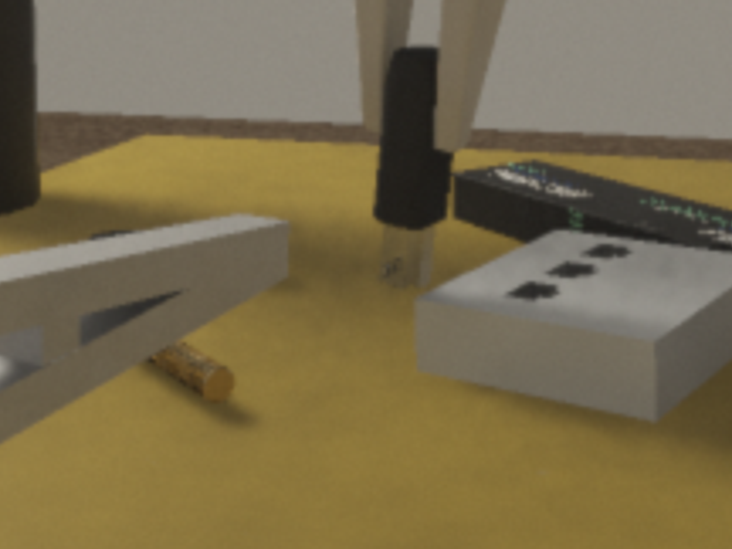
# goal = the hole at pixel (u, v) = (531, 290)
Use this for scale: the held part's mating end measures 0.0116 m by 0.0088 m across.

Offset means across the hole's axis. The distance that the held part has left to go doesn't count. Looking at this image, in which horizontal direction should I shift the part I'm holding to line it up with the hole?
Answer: To the right.
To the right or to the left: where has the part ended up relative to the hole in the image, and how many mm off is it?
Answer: To the left, 29 mm
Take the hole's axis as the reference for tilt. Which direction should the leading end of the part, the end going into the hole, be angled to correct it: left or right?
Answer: right
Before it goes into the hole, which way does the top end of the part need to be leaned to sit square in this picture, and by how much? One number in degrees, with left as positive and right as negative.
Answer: 7°
